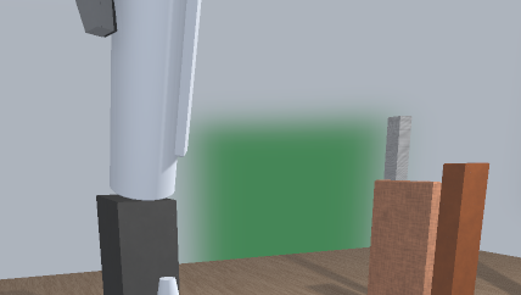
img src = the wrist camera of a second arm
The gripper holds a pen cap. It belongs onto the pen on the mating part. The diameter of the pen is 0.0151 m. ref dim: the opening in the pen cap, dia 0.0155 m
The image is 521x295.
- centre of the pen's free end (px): (167,278)
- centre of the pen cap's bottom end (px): (142,188)
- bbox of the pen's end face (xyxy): [159, 276, 175, 280]
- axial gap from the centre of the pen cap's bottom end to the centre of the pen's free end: 25 mm
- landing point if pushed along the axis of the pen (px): (147,277)
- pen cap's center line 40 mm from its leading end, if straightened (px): (134,29)
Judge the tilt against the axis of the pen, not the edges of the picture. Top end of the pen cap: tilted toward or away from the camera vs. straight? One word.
toward
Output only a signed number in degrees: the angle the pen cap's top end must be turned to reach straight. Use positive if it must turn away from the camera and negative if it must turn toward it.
18.3
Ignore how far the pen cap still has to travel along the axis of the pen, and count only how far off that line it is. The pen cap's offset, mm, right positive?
-6 mm
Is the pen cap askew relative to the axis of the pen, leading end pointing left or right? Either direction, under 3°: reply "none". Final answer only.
left
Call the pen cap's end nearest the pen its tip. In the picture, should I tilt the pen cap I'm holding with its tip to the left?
No
